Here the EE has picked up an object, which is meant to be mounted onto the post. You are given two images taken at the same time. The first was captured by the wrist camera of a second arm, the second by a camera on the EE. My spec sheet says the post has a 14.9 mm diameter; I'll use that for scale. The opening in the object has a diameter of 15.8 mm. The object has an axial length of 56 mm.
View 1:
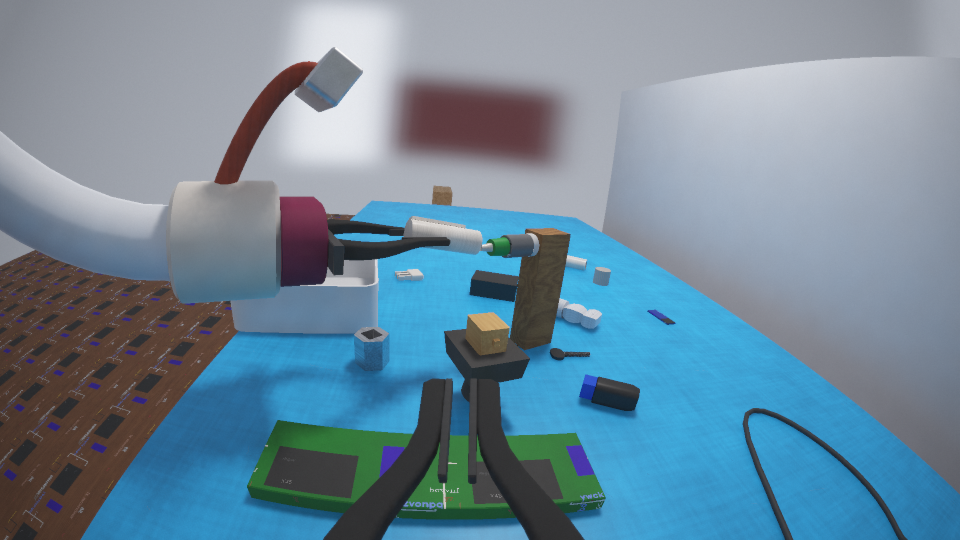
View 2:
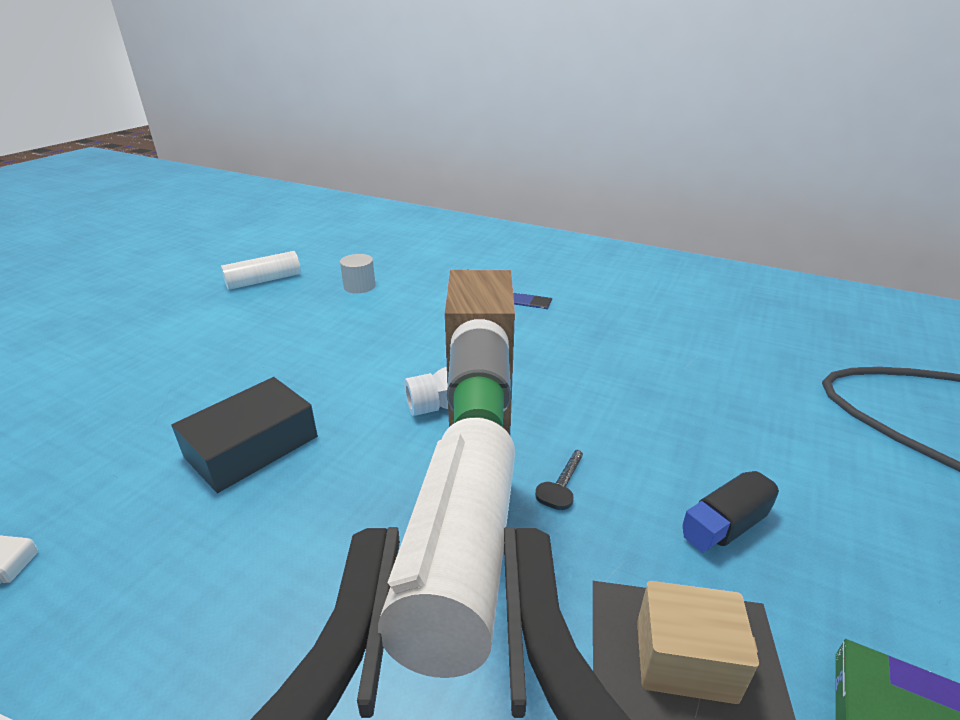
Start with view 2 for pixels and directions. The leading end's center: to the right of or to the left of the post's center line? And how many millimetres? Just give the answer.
left, 0.1 mm
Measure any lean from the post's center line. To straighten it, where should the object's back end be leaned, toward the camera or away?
It should be leaned away from the camera.
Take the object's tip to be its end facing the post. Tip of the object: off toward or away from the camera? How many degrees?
Away, 9°
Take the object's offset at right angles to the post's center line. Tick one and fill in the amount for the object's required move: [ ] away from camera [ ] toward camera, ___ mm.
Away from camera, 4.4 mm
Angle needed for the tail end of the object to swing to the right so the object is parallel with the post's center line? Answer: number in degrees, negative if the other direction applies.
7
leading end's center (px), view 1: (476, 242)
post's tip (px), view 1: (480, 248)
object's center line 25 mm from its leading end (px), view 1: (446, 238)
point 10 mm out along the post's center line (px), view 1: (469, 248)
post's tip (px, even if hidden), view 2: (478, 451)
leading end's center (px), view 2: (477, 450)
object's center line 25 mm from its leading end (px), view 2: (462, 515)
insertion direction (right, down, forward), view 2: [0.01, -0.55, 0.83]
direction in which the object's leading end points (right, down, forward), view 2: [0.12, -0.40, 0.91]
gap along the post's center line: 4.5 mm
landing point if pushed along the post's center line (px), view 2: (477, 438)
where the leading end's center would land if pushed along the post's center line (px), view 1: (481, 242)
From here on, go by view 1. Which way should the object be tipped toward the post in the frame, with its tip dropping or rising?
rising
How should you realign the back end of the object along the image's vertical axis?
Tilt it down
